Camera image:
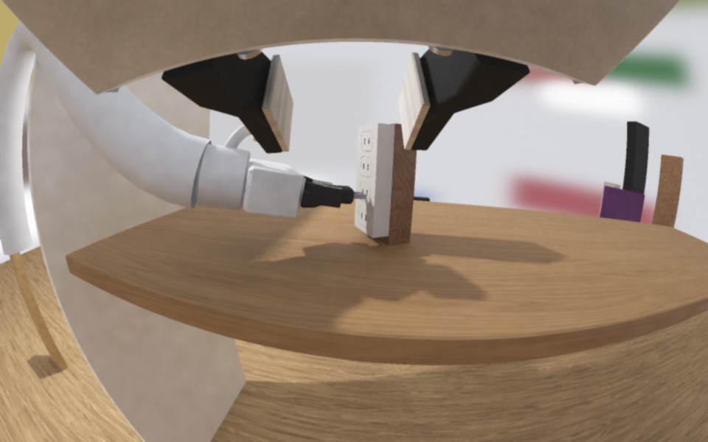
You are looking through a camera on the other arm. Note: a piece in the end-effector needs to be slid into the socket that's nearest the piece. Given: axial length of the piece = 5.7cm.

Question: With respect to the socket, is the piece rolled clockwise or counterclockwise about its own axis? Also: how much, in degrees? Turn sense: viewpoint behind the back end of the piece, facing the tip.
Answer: Hard to tell from this view: somewhere between 19 deg clockwise and 23 deg counterclockwise. A closer look or another angle would help.
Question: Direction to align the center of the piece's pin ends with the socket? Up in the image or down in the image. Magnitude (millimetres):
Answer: Up, 4.6 mm
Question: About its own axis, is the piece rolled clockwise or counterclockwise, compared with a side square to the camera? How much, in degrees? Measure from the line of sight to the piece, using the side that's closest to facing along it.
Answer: Unclear from this view: somewhere between 49 deg clockwise and 7 deg clockwise. I'd look again from closer, or from another side.
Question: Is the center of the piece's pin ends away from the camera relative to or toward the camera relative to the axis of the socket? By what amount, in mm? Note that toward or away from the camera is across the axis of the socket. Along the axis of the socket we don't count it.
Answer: Can't tell exactly from this view: somewhere between 10.0 mm toward and 3.0 mm away. I'd look again from closer, or from another side.
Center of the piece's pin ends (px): (365, 195)
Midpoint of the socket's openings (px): (364, 192)
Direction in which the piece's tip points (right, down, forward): [0.95, 0.02, 0.31]
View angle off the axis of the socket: 65 deg
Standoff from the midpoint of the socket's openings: 2.4 mm
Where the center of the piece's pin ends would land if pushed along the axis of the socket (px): (366, 195)
